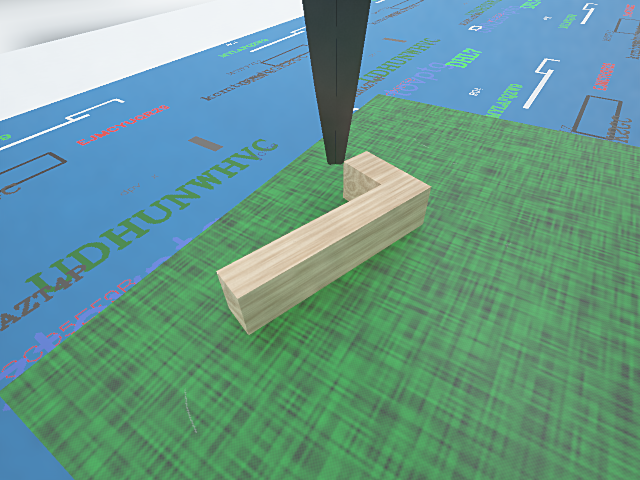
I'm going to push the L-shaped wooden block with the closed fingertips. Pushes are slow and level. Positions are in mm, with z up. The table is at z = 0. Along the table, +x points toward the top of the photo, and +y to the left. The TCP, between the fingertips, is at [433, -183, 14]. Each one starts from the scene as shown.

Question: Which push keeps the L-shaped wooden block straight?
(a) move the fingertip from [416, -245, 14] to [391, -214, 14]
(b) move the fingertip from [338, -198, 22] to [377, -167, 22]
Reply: (a)

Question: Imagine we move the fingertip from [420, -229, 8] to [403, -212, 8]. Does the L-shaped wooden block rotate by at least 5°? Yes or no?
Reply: No

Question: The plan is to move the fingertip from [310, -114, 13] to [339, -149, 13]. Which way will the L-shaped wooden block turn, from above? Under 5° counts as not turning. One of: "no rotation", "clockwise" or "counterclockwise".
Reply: no rotation

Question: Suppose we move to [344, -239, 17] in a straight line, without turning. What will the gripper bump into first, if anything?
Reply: The L-shaped wooden block

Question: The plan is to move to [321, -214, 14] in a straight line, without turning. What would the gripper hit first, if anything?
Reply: The L-shaped wooden block

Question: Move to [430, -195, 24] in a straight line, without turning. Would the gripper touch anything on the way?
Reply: No

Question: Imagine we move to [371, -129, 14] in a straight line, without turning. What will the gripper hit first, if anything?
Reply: Nothing

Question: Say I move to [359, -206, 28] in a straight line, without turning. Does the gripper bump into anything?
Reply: Yes.
